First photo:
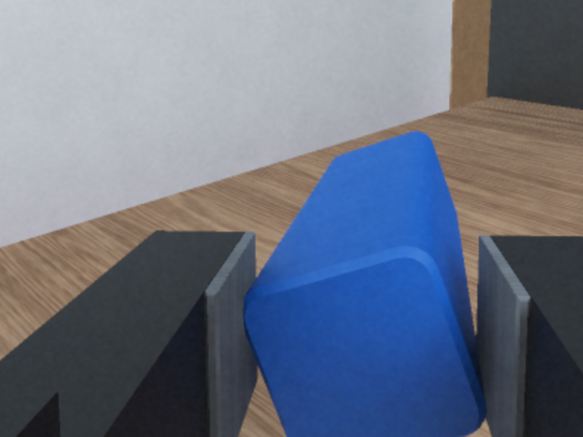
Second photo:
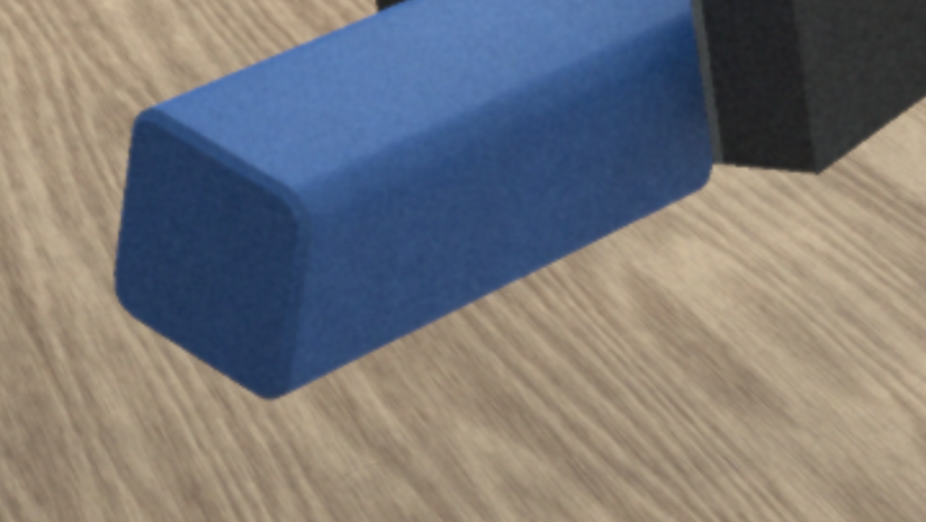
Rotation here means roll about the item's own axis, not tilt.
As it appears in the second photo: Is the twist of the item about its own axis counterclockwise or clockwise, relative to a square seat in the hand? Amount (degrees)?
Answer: 19.9 degrees clockwise
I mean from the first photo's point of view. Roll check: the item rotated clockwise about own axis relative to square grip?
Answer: No
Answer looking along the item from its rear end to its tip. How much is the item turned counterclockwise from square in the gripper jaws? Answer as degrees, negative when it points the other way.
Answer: 19.9
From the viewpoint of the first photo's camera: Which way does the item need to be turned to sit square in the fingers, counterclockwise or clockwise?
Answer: Clockwise
